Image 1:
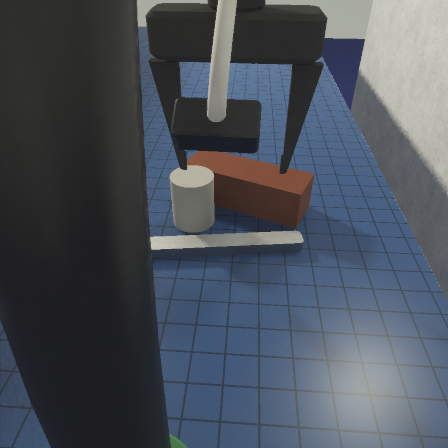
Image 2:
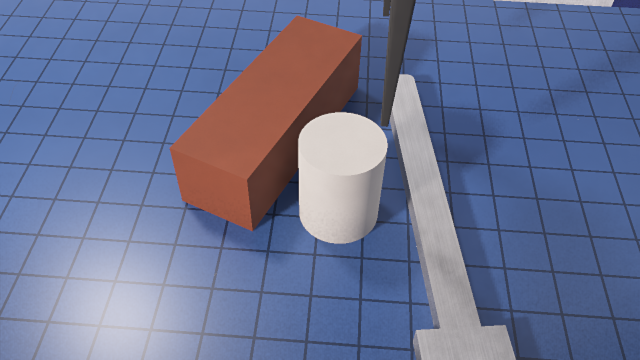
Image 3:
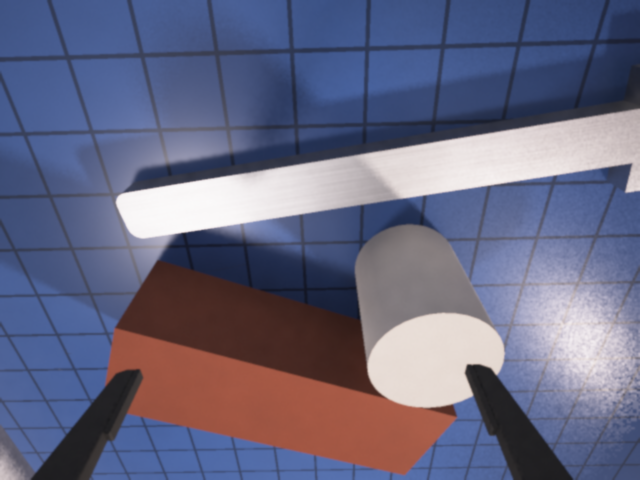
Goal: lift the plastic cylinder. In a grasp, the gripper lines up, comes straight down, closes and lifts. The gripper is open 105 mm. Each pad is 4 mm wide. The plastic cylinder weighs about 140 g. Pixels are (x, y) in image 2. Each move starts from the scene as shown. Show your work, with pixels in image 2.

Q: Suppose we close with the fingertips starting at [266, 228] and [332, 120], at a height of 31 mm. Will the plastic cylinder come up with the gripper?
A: Way in: clear.
The fingers overlap it by 37 mm from their tips.
They meet a corner or a slope.
That's too steep for friction to hold.
Answer: No

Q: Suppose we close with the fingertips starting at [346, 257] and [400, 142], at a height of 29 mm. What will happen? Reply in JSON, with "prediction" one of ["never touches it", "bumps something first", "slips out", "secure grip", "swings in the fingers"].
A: Way in: clear.
The fingers overlap it by 39 mm from their tips.
They meet a corner or a slope.
That's too steep for friction to hold.
Answer: {"prediction": "slips out"}

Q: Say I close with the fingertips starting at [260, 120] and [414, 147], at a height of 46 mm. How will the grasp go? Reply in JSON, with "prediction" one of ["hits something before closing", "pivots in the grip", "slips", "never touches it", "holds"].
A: Way in: a finger hits the block at [257, 114].
Answer: {"prediction": "hits something before closing"}

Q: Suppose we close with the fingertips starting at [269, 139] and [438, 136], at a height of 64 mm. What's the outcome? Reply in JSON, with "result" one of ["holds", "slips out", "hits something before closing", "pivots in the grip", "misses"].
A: Way in: clear.
The fingers overlap it by 3 mm from their tips.
Width at the pads: 52 mm
Once gripped, the pads press on it about 15° from head-on.
Weight: about 140 g
Center of mass: [340, 179], 7 mm horizontally from the middle of where it's gripped
The pads can hold that.
Answer: {"result": "holds"}

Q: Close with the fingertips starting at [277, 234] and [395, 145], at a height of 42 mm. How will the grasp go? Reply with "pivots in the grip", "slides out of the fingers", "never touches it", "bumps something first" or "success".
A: Way in: clear.
The fingers overlap it by 25 mm from their tips.
Width at the pads: 50 mm
Once gripped, the pads press on it about 20° from head-on.
Weight: about 140 g
Center of mass: [340, 179], 10 mm horizontally from the middle of where it's gripped
The pads can hold that.
Answer: success
